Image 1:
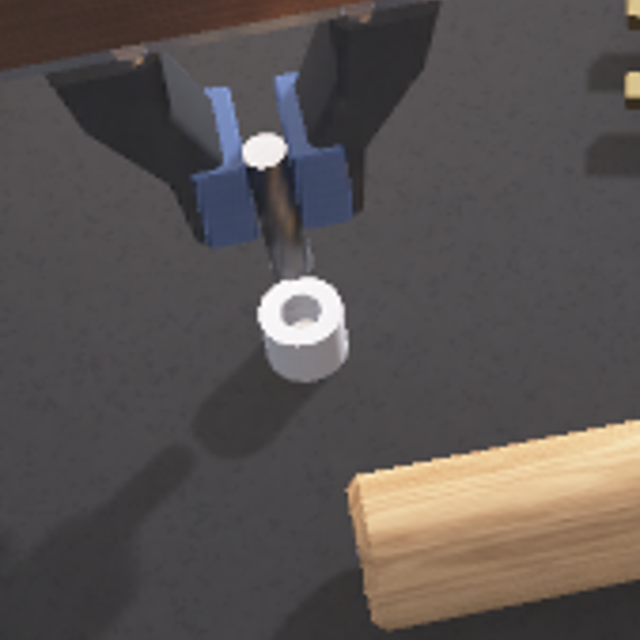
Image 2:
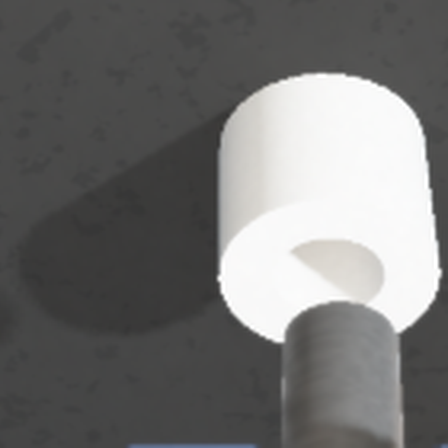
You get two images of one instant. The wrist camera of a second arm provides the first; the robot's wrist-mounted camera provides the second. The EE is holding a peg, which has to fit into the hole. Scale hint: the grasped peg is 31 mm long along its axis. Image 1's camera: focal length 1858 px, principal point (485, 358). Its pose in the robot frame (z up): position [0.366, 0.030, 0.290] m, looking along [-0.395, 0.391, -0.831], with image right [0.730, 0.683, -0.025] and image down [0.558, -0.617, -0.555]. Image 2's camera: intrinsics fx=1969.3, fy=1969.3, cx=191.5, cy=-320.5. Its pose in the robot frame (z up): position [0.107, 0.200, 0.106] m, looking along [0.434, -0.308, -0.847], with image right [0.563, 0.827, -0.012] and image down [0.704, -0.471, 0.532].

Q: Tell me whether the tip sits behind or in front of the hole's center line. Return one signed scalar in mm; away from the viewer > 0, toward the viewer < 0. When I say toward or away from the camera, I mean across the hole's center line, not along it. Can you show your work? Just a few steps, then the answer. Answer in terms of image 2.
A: Image 2: tip at (340, 341), hole at (329, 276)
Image 1: tip at (292, 265), hole at (300, 311)
Let g be the gap along the axis, d the offset away from image 2's camera, and s the offset to the right in image 2
s ≈ 0.5 mm
In image 2 it looks 4.1 mm out along the axis: 0.76 g + 0.66 d = 4.1
In image 1 it looks 8.5 mm out along the axis: 0.59 g - 0.81 d + 0.08 s = 8.5
Solving: g = 8.9 mm, d = -4.0 mm
Answer: -4.0
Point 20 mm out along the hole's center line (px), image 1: (288, 245)
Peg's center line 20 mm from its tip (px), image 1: (274, 193)
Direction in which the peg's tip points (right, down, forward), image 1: [0.07, 0.58, 0.81]
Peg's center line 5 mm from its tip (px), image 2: (341, 404)
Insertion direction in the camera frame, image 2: [0.01, -0.53, 0.85]
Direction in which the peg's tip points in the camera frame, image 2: [0.05, -0.50, 0.87]
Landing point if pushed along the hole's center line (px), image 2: (333, 236)
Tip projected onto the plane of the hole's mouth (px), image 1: (297, 293)
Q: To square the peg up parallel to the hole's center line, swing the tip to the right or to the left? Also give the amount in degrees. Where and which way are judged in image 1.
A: 2° left
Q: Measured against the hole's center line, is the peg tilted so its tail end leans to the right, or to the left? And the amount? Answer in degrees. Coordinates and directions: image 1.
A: 2° left
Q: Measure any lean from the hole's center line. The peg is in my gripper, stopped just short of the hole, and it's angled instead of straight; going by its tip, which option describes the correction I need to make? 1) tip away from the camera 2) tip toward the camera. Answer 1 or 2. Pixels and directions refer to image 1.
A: 1
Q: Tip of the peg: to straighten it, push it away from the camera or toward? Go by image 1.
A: Away
